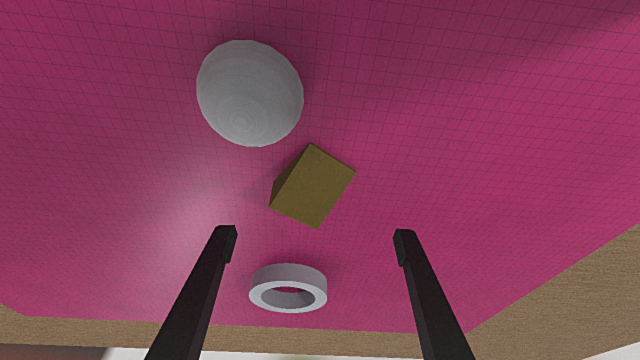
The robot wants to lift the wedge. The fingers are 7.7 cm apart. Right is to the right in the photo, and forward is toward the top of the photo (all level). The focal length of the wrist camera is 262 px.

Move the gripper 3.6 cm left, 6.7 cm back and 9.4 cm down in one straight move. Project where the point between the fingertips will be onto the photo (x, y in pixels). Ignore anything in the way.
(279, 189)

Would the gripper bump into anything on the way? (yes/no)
yes

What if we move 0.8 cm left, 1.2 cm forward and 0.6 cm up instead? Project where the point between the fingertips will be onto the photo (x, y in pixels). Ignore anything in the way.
(296, 226)

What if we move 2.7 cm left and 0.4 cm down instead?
(261, 223)

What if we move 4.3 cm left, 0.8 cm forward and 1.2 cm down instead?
(230, 201)

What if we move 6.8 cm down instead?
(317, 147)
